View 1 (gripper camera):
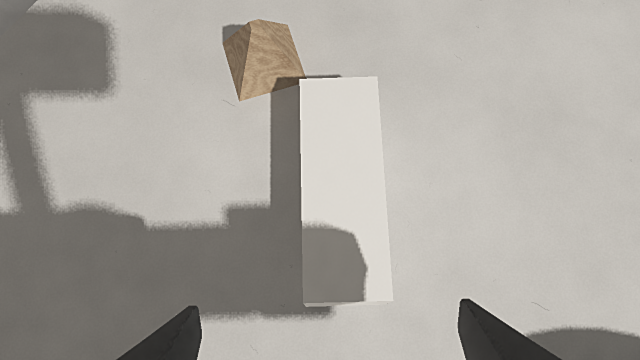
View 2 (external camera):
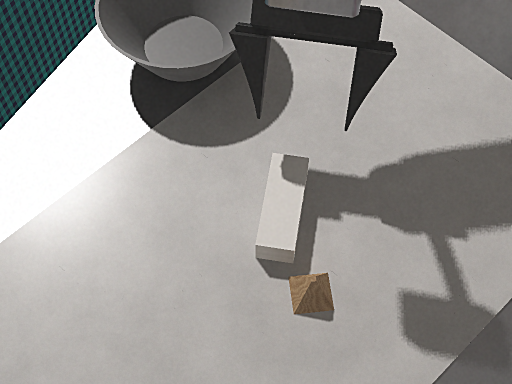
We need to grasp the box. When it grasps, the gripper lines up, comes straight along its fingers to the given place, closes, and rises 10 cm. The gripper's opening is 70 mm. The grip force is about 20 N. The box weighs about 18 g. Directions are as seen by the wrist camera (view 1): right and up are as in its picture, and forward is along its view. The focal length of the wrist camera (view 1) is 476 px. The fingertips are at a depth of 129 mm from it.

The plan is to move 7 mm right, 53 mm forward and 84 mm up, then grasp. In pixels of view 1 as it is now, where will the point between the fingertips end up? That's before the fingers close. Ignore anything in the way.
[345, 58]

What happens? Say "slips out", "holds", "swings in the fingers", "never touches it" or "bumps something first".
never touches it

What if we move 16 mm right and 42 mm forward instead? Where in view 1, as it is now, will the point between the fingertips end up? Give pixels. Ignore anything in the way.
[372, 283]

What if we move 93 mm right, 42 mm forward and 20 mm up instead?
[585, 226]

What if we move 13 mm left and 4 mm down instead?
[280, 330]

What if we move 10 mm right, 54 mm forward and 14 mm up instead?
[353, 239]

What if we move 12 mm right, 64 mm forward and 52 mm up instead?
[356, 142]
